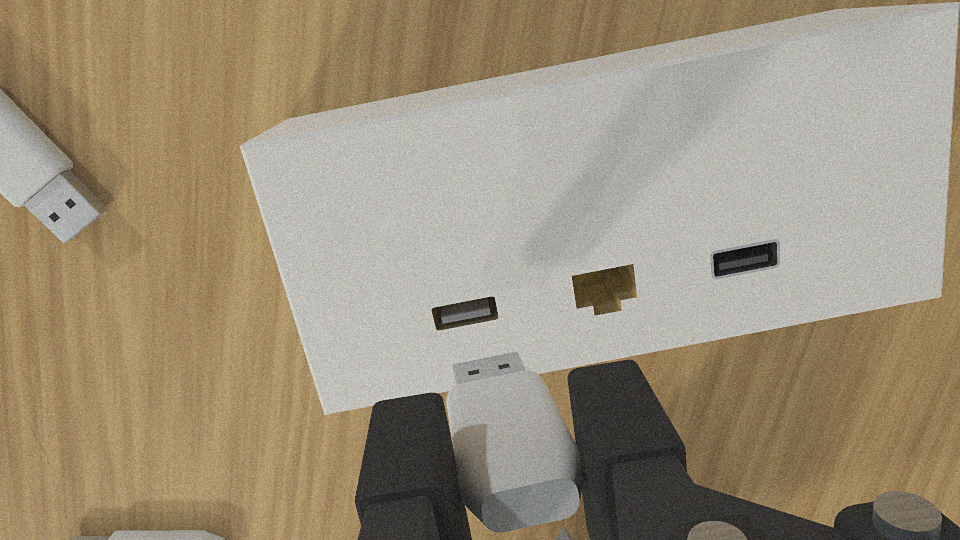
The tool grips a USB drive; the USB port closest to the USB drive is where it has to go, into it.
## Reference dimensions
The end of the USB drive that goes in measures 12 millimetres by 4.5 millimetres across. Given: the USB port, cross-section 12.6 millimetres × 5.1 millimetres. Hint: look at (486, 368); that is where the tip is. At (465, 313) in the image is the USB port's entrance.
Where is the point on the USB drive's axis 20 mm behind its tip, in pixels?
(503, 419)
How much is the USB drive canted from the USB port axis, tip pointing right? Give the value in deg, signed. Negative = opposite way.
-4
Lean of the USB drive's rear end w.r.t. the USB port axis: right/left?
Right
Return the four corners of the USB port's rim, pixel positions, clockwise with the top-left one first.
(430, 308), (494, 295), (499, 319), (436, 331)
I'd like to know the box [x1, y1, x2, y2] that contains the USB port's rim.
[430, 295, 499, 331]
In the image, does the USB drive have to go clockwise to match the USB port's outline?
No.
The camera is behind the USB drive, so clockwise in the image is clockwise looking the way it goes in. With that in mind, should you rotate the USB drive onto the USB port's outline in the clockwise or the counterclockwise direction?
Rotate it in the counterclockwise direction.
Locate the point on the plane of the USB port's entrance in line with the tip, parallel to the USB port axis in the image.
(483, 339)
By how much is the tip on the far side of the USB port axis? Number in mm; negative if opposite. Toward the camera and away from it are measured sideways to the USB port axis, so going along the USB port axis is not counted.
6
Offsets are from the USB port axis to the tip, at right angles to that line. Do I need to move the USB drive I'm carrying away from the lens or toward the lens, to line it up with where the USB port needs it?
I need to move it toward the lens.
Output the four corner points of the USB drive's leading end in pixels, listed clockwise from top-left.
(452, 363), (517, 350), (521, 373), (456, 386)
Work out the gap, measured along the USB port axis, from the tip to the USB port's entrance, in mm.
12
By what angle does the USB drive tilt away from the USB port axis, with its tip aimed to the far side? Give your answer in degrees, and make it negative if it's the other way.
6
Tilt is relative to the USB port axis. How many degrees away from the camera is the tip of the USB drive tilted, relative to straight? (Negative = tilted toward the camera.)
6°
